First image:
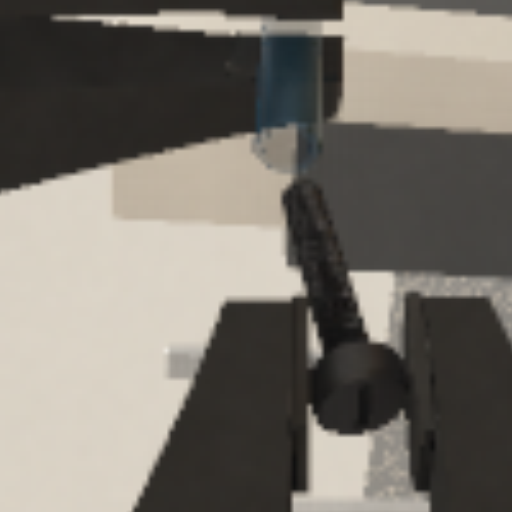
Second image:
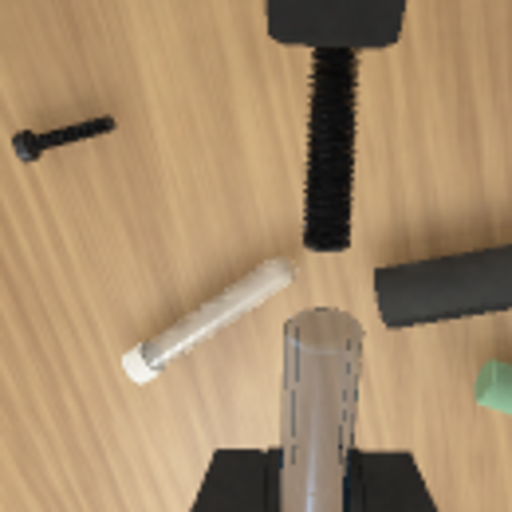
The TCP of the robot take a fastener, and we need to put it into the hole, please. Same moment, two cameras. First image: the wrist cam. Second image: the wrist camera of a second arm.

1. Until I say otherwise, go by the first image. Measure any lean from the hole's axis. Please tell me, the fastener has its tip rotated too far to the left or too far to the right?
Too far to the left.

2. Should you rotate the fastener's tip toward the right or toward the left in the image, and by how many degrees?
Toward the right, 11°

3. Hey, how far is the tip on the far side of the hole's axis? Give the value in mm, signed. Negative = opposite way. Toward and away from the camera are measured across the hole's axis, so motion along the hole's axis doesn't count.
-0.2
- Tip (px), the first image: (301, 195)
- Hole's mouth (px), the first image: (288, 149)
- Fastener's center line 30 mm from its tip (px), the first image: (361, 399)
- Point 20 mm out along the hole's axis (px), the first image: (284, 265)
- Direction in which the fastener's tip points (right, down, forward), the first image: [-0.27, -0.62, 0.74]
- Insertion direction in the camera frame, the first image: [-0.07, -0.62, 0.78]
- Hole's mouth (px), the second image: (323, 327)
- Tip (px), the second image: (326, 245)
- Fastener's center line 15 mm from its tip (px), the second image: (333, 90)
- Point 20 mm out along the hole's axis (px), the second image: (334, 143)
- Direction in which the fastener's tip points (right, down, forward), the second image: [-0.05, 0.92, 0.39]
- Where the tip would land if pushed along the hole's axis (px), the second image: (322, 318)
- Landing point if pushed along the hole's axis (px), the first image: (301, 148)
